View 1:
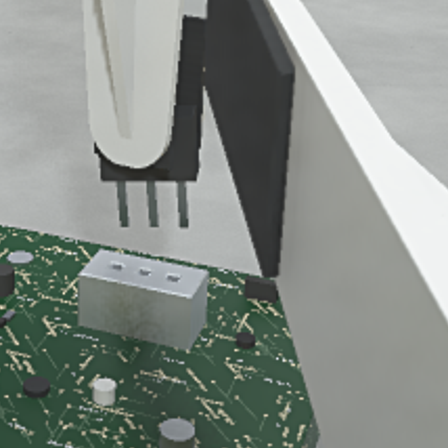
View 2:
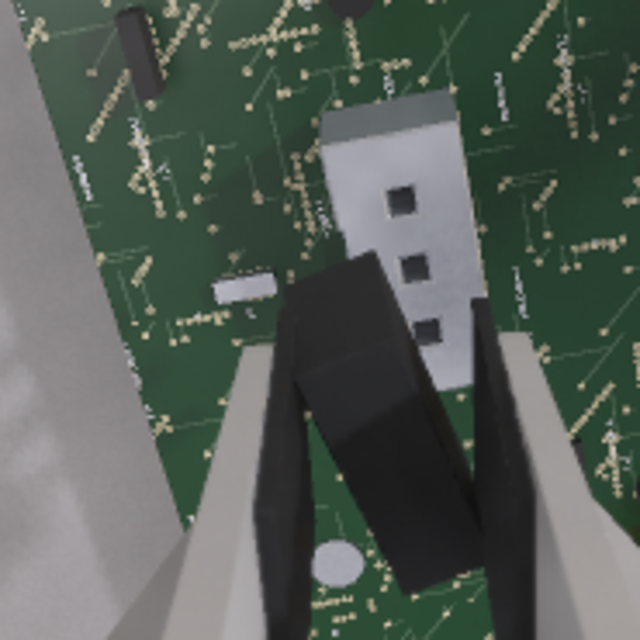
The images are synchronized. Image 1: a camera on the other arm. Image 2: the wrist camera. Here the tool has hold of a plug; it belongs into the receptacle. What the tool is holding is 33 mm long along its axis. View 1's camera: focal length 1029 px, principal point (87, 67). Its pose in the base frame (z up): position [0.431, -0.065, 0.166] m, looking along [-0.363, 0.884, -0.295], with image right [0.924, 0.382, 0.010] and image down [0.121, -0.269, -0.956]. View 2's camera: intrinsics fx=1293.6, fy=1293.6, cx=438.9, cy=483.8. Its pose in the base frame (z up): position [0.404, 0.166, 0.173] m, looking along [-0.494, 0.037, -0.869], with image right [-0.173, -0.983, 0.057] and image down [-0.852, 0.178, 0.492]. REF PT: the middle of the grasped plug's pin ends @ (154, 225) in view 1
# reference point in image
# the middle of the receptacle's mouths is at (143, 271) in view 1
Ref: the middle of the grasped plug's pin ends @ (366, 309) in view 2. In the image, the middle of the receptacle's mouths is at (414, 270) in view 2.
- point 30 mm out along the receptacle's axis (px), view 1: (146, 166)
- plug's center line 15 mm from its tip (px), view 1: (150, 174)
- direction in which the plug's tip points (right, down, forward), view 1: [0.09, 0.94, 0.32]
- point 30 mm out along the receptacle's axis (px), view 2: (427, 382)
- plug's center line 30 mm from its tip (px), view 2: (396, 460)
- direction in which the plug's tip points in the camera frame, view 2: [-0.13, -0.55, 0.82]
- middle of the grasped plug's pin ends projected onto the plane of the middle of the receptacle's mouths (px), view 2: (366, 271)
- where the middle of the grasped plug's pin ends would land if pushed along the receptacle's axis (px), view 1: (153, 263)

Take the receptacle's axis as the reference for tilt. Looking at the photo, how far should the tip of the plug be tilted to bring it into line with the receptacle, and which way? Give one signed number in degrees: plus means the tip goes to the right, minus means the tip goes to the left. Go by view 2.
4°

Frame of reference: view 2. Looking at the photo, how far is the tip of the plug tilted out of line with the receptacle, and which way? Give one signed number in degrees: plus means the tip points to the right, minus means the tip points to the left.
-4°

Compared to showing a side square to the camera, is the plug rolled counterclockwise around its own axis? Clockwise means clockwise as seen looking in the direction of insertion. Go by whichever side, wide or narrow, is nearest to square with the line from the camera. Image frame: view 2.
yes

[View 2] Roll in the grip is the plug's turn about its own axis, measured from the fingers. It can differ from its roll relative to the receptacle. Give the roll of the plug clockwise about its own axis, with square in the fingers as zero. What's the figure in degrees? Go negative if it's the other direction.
-19

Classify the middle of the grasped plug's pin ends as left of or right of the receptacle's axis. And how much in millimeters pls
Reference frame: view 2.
left, 5.5 mm

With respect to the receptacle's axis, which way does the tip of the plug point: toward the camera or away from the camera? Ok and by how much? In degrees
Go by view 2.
toward, 4°

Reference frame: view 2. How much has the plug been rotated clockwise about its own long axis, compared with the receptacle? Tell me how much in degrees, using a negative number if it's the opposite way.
-11

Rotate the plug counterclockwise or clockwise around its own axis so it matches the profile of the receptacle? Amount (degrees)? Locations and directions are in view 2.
clockwise, 11°

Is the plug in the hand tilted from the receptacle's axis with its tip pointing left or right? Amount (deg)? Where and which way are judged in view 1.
right, 6°

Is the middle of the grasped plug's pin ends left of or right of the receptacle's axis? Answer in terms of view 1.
right

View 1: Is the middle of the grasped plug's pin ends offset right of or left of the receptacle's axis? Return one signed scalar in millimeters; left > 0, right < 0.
-2.6
